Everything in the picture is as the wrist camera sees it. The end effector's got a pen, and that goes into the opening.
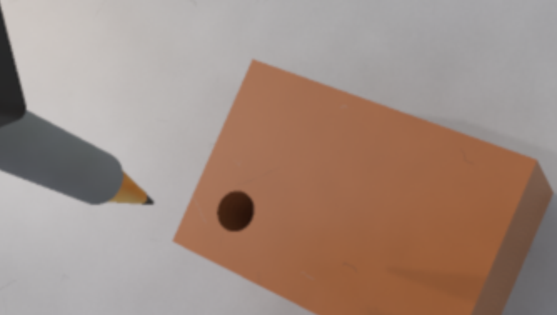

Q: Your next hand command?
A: Tilt the pen's rear end 3.6° down in the image and 7.6° farther from the camera, pivoting on its leading end. Shift the pen 3 mm up in the image and 1 mm closer to the camera. Then guide it straight in.
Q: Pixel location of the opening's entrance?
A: (235, 211)
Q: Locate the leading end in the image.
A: (152, 202)
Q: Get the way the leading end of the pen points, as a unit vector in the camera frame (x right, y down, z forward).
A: [0.26, 0.22, 0.94]
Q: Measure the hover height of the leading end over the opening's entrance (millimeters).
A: 30
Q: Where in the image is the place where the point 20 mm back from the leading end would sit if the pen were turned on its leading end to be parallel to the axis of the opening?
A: (84, 182)
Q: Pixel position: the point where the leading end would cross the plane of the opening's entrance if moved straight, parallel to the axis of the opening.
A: (227, 225)
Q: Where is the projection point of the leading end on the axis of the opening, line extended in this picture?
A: (161, 186)
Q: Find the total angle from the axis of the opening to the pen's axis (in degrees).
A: 8.4
